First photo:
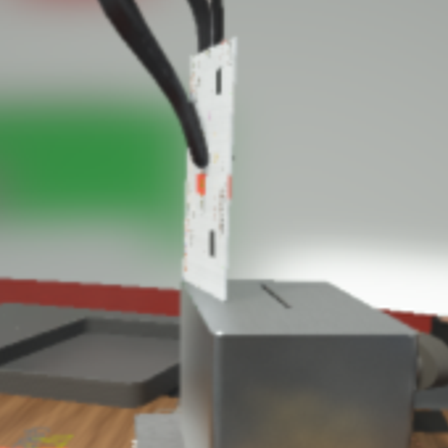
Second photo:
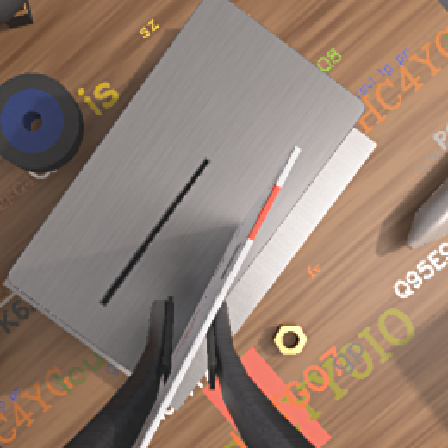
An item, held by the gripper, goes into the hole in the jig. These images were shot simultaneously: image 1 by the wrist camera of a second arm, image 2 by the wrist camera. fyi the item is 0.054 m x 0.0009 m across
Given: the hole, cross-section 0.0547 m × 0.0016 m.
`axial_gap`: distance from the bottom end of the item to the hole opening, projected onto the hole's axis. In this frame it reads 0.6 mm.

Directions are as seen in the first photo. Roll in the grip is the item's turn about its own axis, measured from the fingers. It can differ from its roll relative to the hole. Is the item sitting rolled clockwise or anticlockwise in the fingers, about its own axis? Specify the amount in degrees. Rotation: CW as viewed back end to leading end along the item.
Clockwise, 27 deg
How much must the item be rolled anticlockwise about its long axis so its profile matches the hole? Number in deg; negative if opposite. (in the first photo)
-9
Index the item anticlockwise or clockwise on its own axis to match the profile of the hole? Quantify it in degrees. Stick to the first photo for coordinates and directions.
Clockwise, 9 deg
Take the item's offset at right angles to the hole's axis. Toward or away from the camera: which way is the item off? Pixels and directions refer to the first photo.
Away from the camera
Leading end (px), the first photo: (202,289)
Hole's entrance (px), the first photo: (274,294)
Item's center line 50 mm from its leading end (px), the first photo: (208,148)
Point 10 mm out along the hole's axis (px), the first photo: (275,266)
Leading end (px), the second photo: (201,301)
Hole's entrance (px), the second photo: (154,232)
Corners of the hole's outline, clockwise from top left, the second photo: (203,160), (208,163), (106,303), (102,300)
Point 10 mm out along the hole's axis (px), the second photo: (151,229)
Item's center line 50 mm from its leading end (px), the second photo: (199,316)
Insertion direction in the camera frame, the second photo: [0.02, -0.05, 1.00]
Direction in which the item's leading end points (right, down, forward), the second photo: [0.03, -0.04, 1.00]
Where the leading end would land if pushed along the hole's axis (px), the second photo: (201,301)
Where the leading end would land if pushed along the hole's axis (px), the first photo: (202,291)
